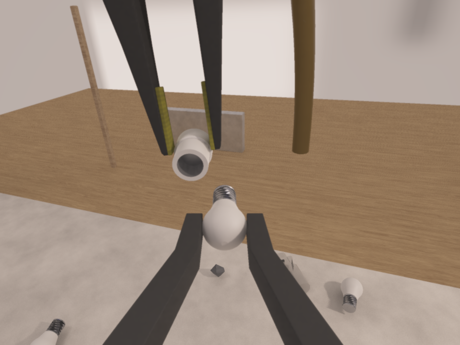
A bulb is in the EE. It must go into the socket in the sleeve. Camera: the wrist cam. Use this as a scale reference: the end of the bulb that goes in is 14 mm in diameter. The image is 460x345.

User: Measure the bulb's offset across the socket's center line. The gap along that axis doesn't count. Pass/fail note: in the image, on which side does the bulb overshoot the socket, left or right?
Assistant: Right

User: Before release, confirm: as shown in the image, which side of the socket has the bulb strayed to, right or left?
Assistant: Right

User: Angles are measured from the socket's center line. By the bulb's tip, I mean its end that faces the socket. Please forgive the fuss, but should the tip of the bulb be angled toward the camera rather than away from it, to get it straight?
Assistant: No

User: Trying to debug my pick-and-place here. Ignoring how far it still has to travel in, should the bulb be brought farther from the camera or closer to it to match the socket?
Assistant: Closer
